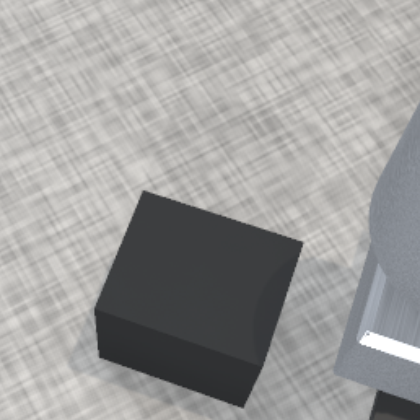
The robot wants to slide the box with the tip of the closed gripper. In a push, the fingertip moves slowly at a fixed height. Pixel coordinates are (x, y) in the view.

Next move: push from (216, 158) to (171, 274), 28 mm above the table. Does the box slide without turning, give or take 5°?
No
